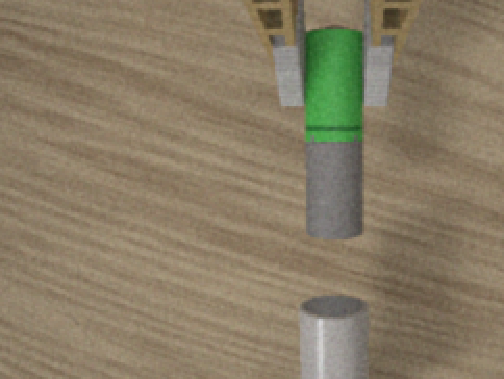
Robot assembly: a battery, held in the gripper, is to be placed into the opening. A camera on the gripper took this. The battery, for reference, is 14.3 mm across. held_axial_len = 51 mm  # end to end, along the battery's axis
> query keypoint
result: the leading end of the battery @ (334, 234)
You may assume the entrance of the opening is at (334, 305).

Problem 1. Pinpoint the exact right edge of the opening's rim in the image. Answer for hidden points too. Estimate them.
(363, 305)
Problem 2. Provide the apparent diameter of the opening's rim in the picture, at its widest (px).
59
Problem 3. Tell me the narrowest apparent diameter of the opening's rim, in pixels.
21
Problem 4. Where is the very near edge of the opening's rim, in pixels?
(334, 316)
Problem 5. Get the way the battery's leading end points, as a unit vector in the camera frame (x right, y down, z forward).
[0.00, 0.99, 0.15]
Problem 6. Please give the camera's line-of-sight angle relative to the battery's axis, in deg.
78
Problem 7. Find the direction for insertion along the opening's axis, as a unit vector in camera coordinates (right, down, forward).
[0.00, 0.99, 0.15]
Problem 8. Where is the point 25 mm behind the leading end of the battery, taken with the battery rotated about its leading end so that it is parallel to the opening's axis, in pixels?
(334, 133)
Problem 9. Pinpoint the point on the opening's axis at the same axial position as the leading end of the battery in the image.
(333, 233)
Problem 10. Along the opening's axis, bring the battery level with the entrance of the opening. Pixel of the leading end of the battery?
(335, 305)
